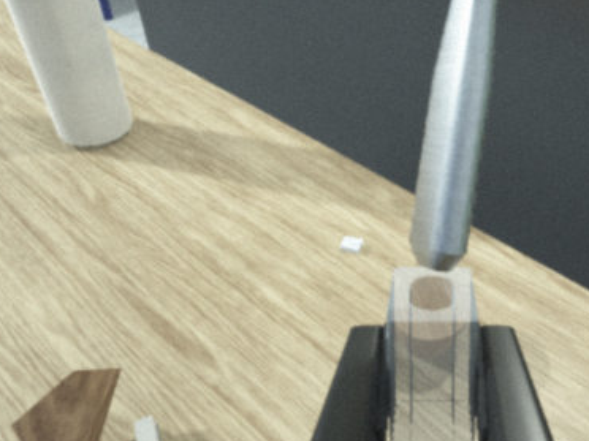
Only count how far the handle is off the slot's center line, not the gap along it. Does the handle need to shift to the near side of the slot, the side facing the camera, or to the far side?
far

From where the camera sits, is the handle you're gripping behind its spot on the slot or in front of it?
In front

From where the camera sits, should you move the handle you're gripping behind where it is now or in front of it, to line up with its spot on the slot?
Behind

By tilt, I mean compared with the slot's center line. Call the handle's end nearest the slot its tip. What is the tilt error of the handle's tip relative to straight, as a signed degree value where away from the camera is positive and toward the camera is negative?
-14.8°

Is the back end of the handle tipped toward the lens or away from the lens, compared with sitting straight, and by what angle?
Away from the lens, 14.8°

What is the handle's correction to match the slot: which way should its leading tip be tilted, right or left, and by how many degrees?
Right, 8.5 degrees

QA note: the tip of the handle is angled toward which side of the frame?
Left

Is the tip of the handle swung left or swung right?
It's swung left.
